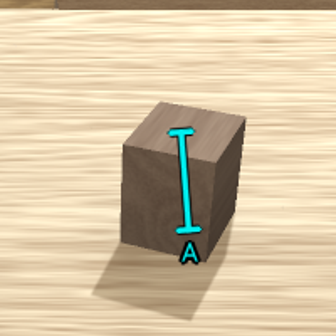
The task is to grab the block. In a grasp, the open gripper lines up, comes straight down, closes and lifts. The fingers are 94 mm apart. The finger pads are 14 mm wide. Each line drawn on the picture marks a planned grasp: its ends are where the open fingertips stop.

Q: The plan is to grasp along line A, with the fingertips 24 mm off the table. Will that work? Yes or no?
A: Yes
